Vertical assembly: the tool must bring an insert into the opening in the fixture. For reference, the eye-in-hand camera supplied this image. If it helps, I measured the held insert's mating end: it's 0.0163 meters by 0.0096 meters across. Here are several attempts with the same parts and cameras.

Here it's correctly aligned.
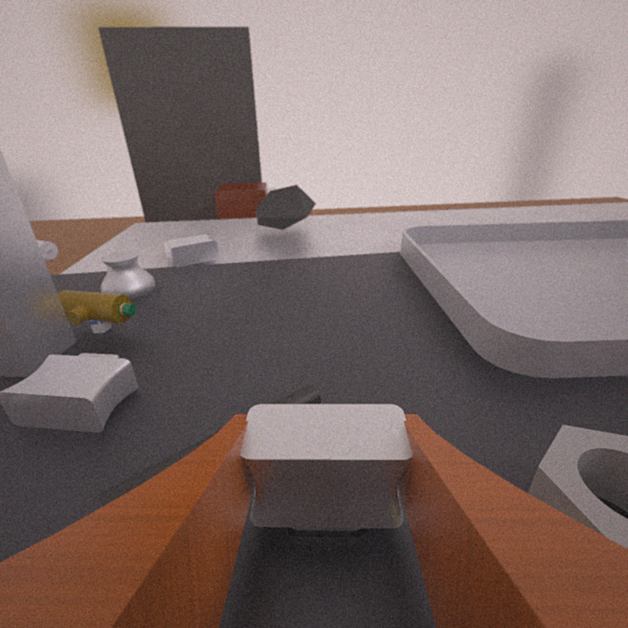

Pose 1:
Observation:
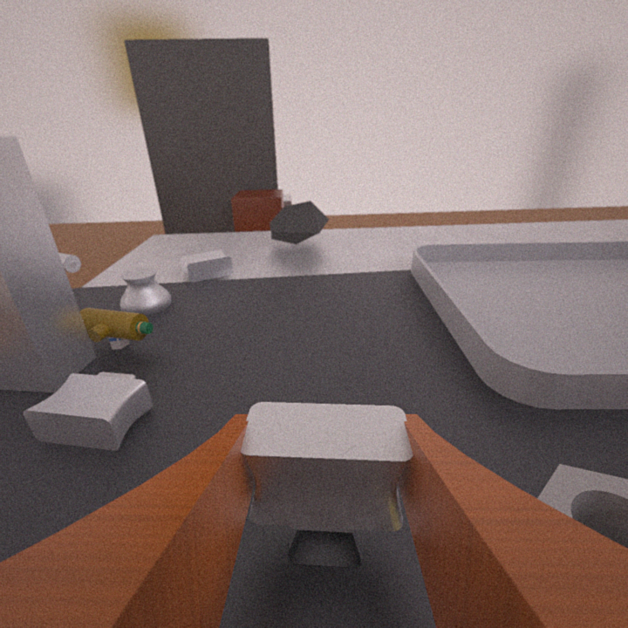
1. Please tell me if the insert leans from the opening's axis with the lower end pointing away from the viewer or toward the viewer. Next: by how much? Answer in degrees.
0°

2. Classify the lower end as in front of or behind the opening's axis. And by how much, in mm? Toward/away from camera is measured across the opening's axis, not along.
Behind, 0.5 mm

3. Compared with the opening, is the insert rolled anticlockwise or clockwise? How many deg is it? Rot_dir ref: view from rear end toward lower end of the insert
0°
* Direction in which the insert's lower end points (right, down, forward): [0.02, 0.89, 0.45]
